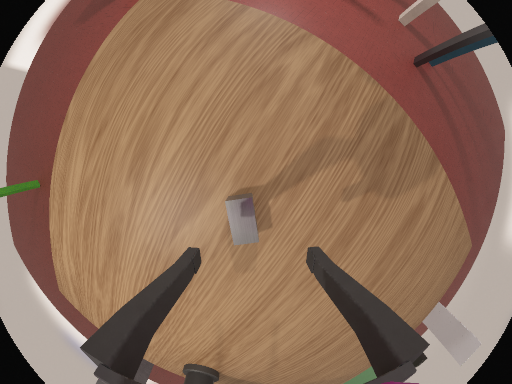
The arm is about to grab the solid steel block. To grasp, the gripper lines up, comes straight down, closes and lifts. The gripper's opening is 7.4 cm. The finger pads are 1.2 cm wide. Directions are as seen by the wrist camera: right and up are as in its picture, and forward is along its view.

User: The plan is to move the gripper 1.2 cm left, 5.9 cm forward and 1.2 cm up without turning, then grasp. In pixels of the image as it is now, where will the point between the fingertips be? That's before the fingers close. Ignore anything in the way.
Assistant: (242, 224)

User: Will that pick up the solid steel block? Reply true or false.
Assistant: true
